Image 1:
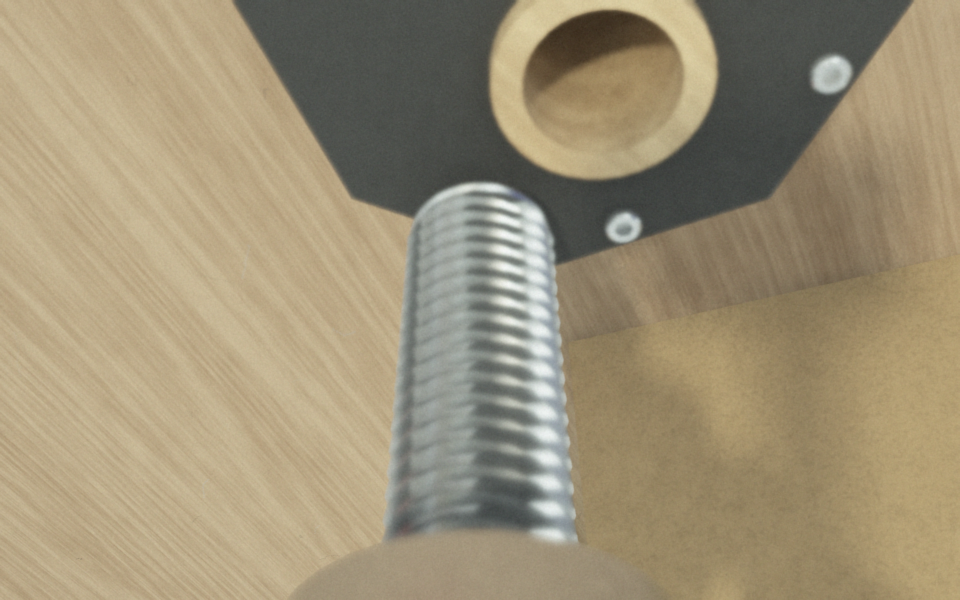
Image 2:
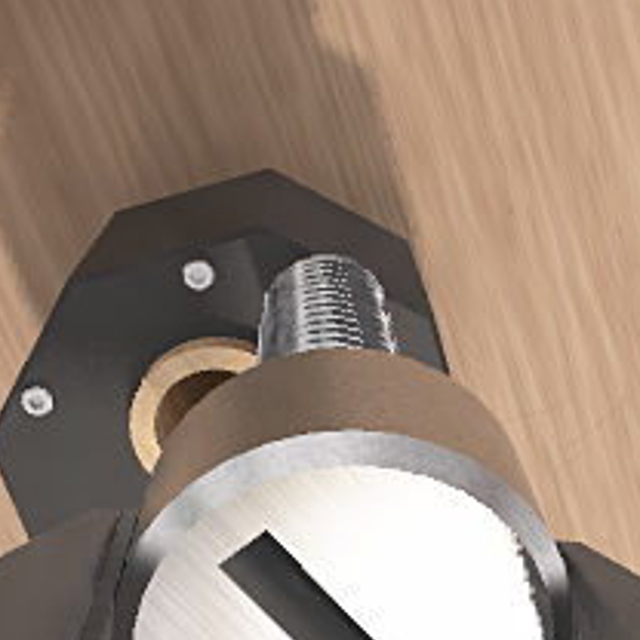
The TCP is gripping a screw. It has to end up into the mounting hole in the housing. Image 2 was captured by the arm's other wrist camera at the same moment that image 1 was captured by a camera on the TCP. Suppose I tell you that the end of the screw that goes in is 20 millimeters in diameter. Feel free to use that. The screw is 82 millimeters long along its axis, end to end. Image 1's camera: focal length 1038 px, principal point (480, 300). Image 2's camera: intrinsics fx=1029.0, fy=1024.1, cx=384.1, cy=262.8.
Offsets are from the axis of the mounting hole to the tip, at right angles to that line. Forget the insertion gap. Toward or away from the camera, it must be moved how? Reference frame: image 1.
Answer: Toward the camera
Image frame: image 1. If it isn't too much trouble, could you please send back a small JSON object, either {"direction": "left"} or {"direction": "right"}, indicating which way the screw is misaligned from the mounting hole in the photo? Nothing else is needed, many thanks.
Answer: {"direction": "left"}
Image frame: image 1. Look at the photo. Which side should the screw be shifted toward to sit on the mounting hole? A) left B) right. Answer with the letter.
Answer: B
